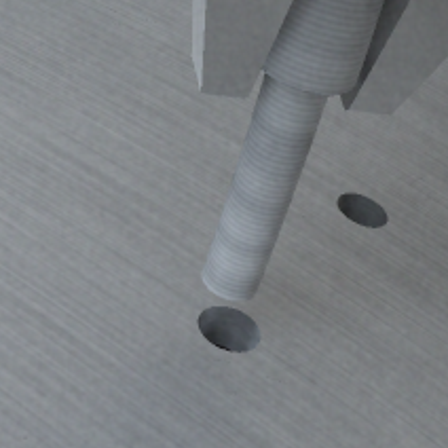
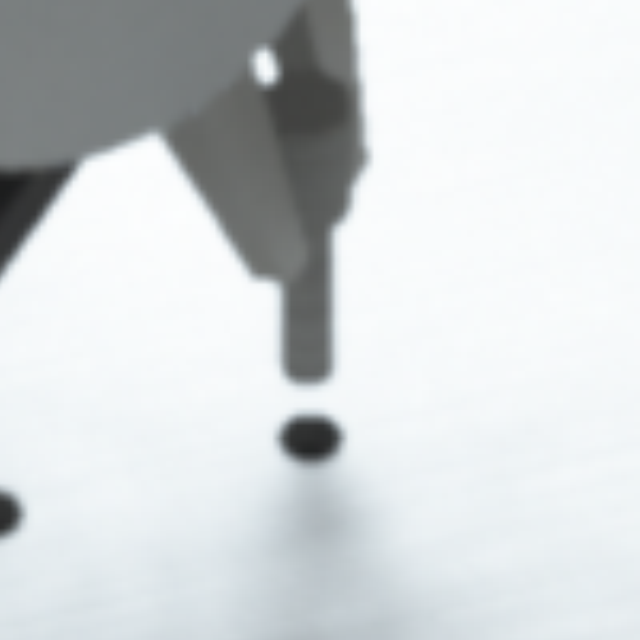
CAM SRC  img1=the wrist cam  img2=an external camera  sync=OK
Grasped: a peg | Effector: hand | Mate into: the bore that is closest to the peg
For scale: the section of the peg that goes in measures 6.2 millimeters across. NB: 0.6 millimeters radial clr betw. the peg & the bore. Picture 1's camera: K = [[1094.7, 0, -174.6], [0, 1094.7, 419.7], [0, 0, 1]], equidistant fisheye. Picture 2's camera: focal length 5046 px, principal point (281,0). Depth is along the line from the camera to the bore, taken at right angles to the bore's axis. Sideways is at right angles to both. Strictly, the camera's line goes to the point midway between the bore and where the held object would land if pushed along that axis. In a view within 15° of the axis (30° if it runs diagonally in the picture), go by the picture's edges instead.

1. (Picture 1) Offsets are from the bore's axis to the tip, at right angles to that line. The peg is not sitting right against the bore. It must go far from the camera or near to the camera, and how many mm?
Far from the camera, by 2.7 mm.
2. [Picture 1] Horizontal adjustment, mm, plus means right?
1.8 mm
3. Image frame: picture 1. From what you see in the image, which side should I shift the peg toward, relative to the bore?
The right
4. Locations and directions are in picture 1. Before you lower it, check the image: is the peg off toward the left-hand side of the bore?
Yes
